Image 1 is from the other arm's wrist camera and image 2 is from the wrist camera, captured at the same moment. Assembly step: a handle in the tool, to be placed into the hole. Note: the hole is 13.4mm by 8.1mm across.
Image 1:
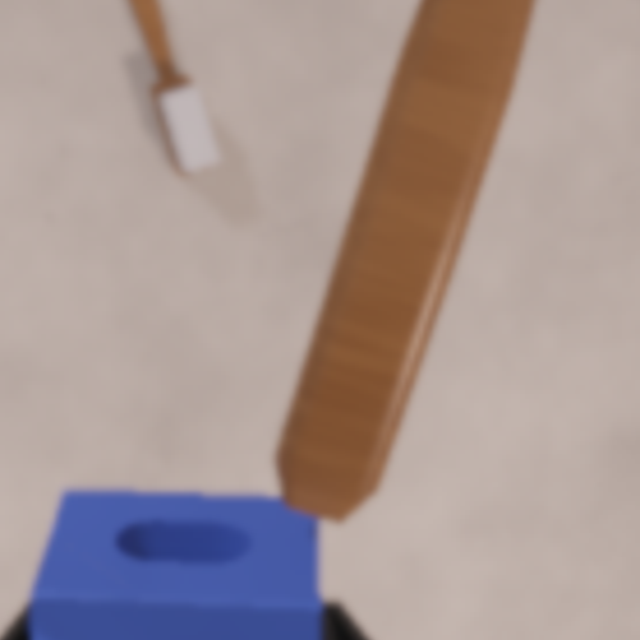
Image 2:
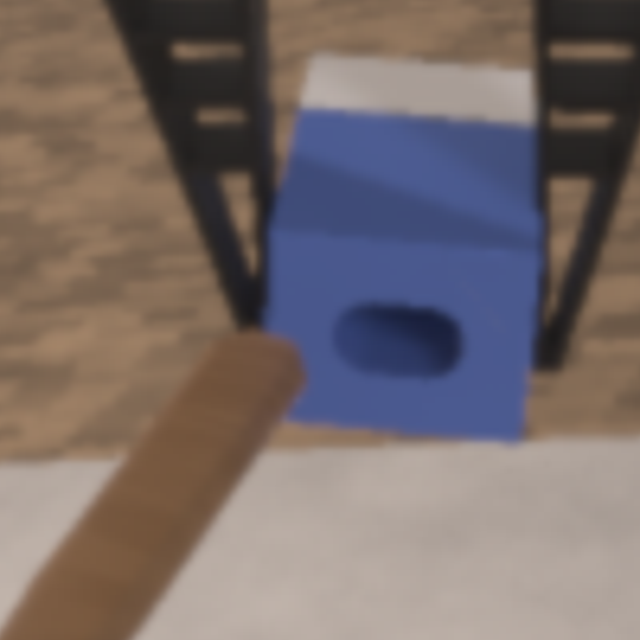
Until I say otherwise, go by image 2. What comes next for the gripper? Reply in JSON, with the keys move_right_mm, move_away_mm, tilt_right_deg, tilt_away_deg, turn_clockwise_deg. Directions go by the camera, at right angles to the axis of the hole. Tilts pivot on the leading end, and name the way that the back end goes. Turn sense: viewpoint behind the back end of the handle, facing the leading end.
{"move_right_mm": 12.5, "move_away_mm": -1.2, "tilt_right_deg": 14, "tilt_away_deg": -7, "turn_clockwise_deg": -3}

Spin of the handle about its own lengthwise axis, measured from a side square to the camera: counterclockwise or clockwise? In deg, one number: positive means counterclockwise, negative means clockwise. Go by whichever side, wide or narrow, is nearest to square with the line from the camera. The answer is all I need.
26
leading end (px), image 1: [313, 510]
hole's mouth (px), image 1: [183, 541]
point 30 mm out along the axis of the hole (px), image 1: [182, 242]
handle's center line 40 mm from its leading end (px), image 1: [445, 105]
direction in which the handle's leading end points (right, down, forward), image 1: [-0.26, 0.86, 0.45]
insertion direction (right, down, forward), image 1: [0.00, 0.85, 0.53]
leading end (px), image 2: [270, 347]
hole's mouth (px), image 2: [398, 341]
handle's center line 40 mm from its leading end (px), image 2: [101, 584]
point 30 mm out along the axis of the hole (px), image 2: [381, 495]
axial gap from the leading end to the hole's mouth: 3.9 mm
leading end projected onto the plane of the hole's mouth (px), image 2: [274, 330]
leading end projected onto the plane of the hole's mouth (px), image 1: [311, 546]

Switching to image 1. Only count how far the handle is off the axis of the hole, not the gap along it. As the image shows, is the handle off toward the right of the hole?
Yes

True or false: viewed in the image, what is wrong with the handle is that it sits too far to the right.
True
